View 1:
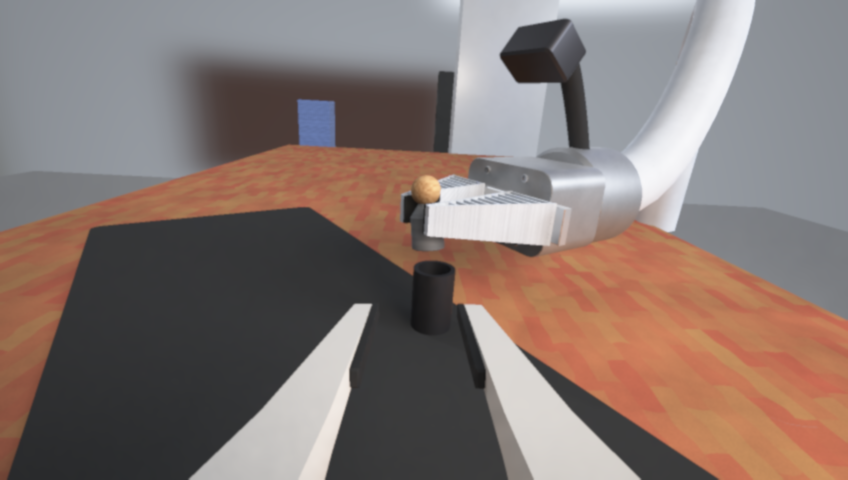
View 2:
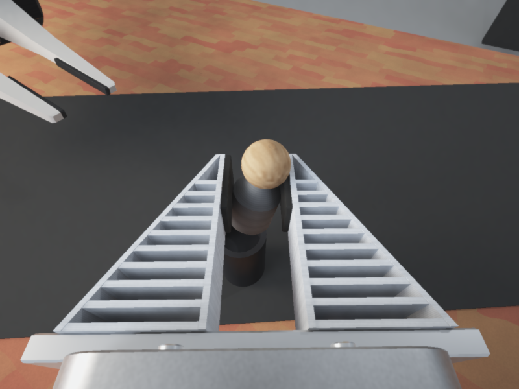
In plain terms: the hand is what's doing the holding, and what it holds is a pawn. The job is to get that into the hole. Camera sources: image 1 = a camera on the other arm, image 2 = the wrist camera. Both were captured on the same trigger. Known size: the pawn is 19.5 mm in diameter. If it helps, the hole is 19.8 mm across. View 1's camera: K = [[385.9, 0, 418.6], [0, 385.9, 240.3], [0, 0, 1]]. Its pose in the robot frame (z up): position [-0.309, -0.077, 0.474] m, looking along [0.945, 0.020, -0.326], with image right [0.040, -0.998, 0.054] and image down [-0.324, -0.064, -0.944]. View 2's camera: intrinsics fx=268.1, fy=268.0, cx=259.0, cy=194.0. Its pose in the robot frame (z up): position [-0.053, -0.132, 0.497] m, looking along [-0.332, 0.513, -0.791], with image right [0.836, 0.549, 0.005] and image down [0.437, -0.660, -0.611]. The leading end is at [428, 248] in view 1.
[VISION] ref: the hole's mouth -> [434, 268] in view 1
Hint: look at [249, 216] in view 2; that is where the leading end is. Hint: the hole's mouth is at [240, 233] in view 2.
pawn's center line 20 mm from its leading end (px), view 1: [426, 214]
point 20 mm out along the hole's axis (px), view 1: [436, 236]
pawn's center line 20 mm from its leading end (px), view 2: [258, 189]
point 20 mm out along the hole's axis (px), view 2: [237, 209]
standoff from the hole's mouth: 11 mm
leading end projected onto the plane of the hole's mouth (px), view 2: [250, 229]
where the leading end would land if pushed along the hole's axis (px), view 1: [427, 265]
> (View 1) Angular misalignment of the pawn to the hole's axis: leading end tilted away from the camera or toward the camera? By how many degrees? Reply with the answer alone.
toward, 9 degrees
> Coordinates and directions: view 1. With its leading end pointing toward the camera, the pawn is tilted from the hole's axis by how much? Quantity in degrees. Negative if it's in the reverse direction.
9
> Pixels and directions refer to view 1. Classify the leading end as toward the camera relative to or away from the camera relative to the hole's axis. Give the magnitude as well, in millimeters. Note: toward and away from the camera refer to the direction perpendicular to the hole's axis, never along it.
away, 3 mm
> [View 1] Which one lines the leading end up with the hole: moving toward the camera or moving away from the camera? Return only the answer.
toward
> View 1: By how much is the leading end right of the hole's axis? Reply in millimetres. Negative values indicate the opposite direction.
-5
